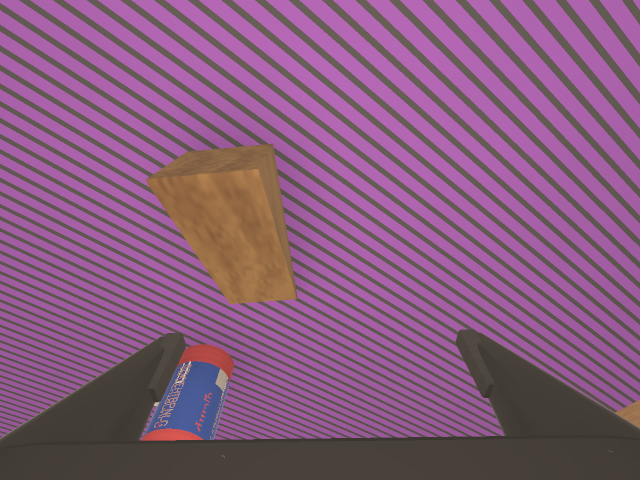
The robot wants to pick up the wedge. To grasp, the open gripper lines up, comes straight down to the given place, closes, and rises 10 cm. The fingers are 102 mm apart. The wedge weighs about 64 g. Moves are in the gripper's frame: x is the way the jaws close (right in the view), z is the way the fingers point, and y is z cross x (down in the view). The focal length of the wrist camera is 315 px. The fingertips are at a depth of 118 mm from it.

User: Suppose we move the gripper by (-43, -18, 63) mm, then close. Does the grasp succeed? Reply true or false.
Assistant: true
